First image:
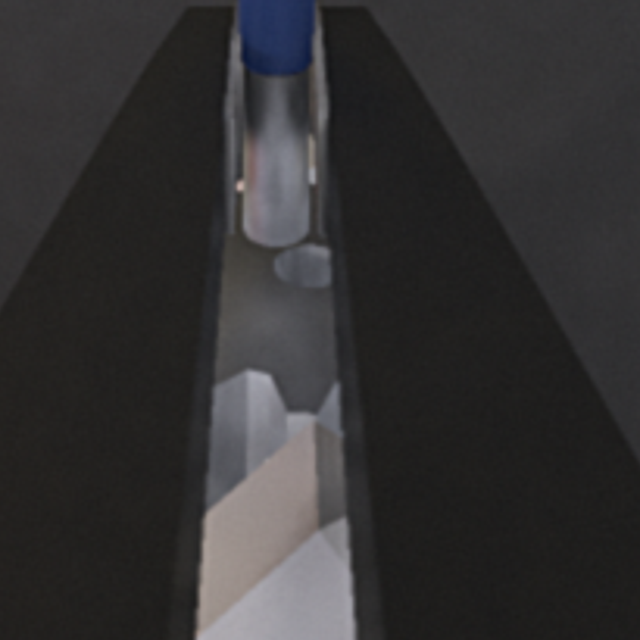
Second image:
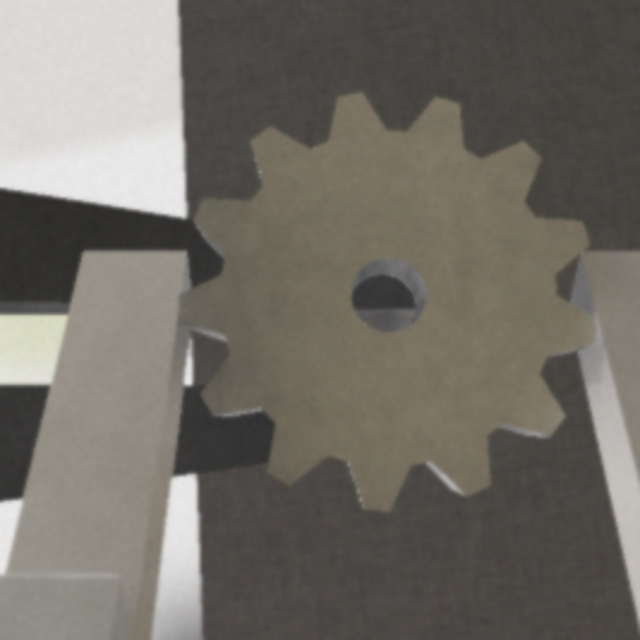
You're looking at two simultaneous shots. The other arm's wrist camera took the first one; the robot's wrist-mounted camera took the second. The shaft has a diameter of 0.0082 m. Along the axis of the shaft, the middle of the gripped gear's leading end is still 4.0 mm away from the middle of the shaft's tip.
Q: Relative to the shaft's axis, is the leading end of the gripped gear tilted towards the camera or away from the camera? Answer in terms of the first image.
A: Away
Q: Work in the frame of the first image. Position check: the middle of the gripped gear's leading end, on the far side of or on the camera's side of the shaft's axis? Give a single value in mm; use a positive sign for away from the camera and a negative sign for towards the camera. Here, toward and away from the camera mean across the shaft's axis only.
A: -1
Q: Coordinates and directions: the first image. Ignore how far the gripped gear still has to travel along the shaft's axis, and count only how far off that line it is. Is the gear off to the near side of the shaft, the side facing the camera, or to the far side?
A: near
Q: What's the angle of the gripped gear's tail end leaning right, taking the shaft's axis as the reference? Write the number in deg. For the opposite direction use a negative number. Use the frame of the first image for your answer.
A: -0.2
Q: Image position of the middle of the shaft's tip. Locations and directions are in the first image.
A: [276, 225]
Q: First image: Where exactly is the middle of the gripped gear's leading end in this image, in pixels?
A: [309, 265]
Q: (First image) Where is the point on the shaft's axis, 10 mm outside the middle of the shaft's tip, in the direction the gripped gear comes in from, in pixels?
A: [276, 308]
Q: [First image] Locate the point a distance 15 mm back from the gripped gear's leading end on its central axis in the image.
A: [309, 397]
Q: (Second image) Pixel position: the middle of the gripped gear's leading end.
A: [382, 308]
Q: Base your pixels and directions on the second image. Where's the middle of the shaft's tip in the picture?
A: [389, 341]
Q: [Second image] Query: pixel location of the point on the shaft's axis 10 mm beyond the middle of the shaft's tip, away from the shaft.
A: [398, 335]
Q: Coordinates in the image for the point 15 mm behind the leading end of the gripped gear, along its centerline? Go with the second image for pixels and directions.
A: [388, 295]
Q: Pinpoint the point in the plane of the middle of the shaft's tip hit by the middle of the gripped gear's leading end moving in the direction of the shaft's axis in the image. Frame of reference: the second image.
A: [379, 311]
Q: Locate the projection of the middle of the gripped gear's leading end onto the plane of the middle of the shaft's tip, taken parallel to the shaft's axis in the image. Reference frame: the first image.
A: [309, 232]
